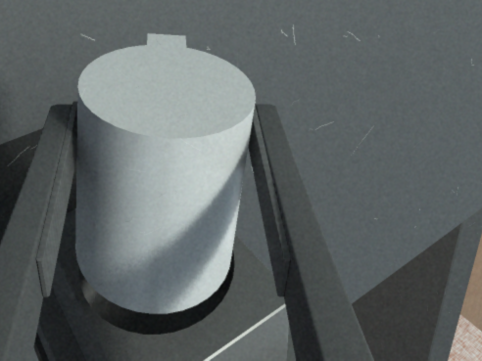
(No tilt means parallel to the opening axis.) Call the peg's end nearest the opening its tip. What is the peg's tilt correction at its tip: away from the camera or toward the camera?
The tip needs 2° away from the camera.

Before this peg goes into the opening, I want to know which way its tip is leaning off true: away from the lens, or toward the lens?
Toward the lens

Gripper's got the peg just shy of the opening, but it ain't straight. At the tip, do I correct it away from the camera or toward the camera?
Away

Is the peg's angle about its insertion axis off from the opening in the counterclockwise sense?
No.

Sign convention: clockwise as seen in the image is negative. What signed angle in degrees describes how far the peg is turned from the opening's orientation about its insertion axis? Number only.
-32

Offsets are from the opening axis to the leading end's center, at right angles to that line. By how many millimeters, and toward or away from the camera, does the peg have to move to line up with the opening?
3 mm away from the camera.

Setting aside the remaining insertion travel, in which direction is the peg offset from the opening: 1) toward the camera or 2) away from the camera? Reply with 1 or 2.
1

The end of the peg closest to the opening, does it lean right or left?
It leans left.

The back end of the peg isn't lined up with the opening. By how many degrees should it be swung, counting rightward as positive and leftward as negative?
-7°

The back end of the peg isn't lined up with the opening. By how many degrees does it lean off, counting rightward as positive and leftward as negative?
+7°
